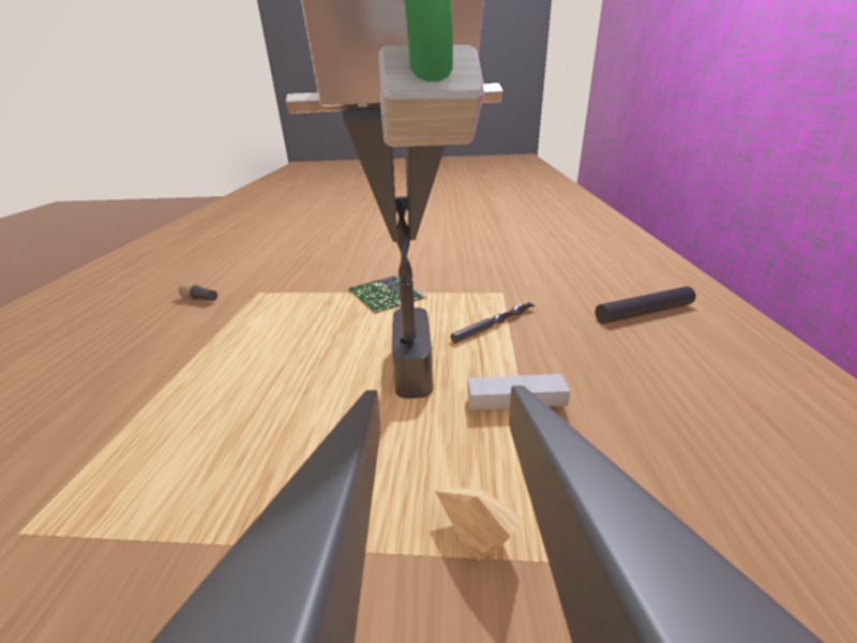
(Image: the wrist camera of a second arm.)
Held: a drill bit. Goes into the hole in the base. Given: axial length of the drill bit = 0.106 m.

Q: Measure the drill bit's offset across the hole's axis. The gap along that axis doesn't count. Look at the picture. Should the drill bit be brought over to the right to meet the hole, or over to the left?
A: left
